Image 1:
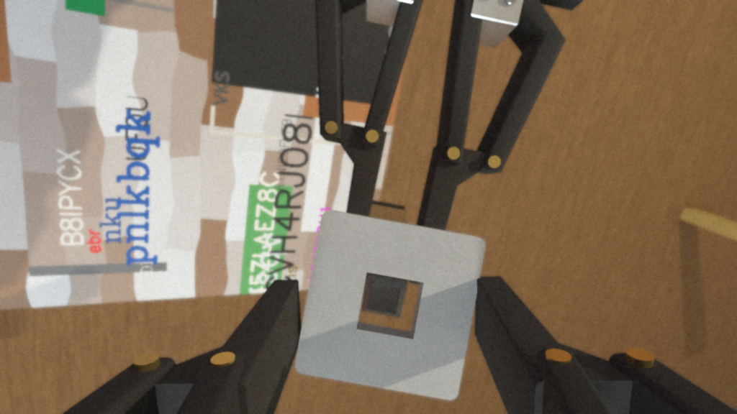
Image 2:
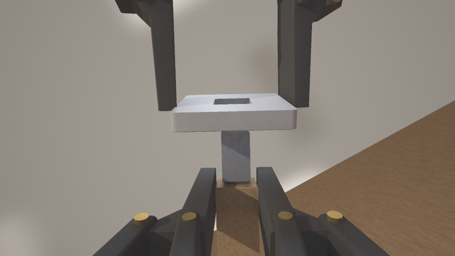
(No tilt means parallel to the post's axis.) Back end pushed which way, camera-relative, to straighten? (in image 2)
Away from the camera.
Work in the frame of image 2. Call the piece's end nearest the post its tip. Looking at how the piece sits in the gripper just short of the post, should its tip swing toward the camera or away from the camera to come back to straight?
Its tip should swing 11° toward the camera.
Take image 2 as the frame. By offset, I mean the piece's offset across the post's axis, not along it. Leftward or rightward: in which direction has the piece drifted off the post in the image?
Leftward
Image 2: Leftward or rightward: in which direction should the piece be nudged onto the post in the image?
Rightward
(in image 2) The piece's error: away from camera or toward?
Toward the camera.
